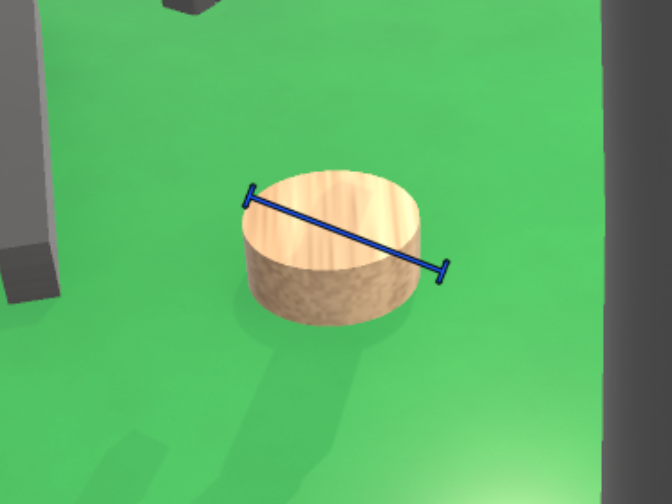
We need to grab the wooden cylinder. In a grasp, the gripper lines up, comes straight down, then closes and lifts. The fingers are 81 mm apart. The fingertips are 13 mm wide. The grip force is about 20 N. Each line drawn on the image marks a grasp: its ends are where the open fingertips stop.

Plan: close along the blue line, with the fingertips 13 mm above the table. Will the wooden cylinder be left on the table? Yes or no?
No
